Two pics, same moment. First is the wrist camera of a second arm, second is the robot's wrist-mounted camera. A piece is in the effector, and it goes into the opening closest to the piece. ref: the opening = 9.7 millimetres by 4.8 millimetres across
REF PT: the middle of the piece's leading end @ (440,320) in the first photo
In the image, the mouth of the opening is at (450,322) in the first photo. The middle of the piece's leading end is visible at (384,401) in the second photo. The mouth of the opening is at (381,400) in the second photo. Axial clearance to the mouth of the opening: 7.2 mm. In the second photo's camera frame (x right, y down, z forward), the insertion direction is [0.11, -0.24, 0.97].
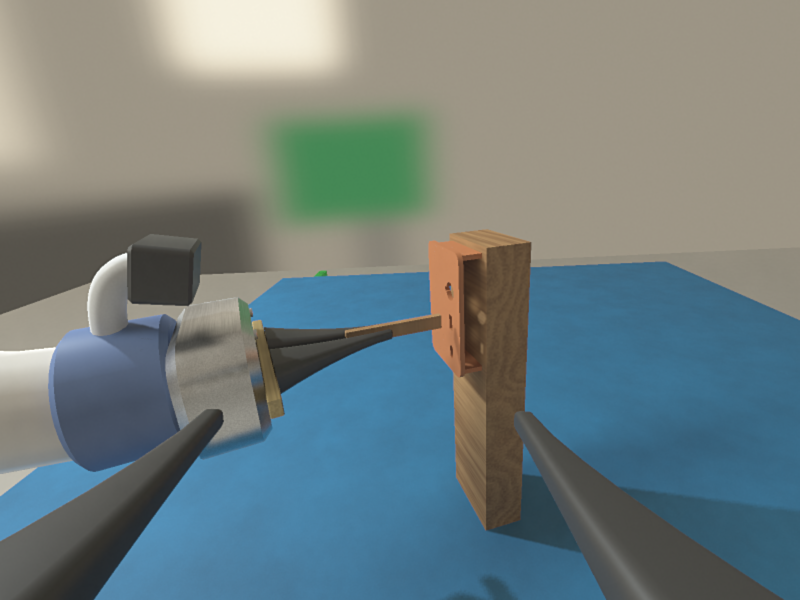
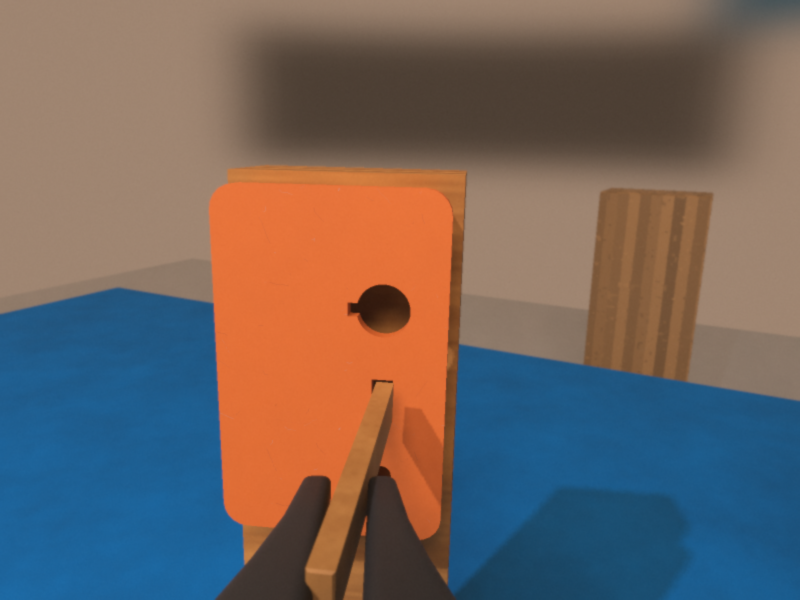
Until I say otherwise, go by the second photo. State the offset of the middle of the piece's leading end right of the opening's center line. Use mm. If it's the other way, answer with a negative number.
0.5

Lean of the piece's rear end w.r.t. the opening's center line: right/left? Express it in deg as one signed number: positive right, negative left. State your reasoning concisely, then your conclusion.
Tip at (384,401)
50 mm back along its center line: (334,555)
If it were straight, that would be at (332,550)
The difference has a component of 3.3 px right
At about 7.65 px/mm, that's 3.3 / 7.65 = 0.4 mm
Its rear end leans asin(0.4 / 50) = 0° that way
So: 0

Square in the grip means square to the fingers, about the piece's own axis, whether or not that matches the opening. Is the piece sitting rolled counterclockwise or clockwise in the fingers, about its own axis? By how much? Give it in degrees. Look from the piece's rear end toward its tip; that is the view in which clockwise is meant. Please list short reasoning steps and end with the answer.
Across its tip, its midline runs from (376,400) to (393,401)
Square in the fingers, that would run from (375,400) to (393,401)
So it's rolled about 1° clockwise
So: clockwise, 1°

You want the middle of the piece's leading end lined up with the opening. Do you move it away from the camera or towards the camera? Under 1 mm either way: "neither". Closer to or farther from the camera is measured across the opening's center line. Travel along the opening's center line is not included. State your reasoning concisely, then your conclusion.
The second photo: tip at (384,401), opening at (381,400)
The first photo: tip at (440,320), opening at (450,322)
Let g be the gap along the axis, d the offset away from the second photo's camera, and s the offset to the right in the second photo
s ≈ 0.5 mm
In the second photo it looks -0.1 mm out along the axis: 0.41 g + 0.91 d = -0.1
In the first photo it looks 5.8 mm out along the axis: 0.94 g + 0.22 d - 0.25 s = 5.8
Solving: g = 7.1 mm, d = -3.3 mm
So: away

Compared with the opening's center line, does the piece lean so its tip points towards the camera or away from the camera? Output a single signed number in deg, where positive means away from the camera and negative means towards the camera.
-1

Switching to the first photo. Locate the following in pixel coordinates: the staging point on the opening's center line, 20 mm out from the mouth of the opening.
(420,327)

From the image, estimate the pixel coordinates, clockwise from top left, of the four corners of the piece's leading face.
(439,313), (441,315), (442,328), (439,325)

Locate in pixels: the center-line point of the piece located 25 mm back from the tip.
(401,327)

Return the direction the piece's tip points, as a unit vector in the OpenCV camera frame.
[0.96, -0.16, 0.23]

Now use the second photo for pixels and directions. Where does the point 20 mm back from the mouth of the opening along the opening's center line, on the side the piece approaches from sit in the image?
(367,442)

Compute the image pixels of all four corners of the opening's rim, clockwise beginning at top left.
(371,379), (393,380), (392,422), (370,420)

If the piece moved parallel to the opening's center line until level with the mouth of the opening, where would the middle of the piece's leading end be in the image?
(389,388)

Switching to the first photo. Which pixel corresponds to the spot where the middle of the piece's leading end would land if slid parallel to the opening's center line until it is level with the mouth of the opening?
(451,318)

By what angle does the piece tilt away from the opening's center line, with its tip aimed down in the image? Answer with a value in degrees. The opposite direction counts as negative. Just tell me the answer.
-1
